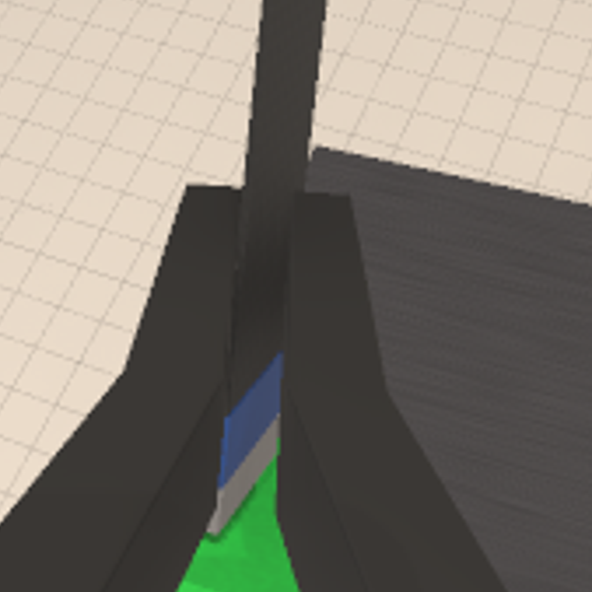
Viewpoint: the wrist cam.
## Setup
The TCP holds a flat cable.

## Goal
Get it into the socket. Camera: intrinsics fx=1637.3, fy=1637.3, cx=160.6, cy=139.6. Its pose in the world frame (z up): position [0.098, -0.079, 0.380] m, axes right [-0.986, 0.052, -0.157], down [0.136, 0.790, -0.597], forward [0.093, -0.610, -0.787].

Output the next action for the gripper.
It's lined up and straight, so slide it straight in.
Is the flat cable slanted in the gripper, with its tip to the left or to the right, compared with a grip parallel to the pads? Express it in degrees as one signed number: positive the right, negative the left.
-2.1
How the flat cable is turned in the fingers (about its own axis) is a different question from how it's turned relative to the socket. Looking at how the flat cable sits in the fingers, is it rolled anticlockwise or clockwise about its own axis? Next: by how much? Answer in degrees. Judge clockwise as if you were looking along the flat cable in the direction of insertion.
clockwise, 18.7 degrees
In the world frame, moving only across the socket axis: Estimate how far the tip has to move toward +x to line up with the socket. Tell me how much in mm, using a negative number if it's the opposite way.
0.0
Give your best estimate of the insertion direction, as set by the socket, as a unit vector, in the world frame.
[0.23, 0.50, -0.84]
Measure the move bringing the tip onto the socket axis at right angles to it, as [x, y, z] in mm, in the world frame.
[0.0, 0.0, 0.0]
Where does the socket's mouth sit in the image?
(240, 493)
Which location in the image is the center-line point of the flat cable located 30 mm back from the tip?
(282, 127)
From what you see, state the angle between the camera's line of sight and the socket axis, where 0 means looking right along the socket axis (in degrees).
56.1 degrees
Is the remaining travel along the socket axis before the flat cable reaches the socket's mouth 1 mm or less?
yes
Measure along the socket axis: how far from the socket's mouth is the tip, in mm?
0.2 mm
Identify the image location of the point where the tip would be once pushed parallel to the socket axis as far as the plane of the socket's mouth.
(240, 493)
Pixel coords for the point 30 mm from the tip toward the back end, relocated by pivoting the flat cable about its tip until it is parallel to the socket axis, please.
(280, 128)
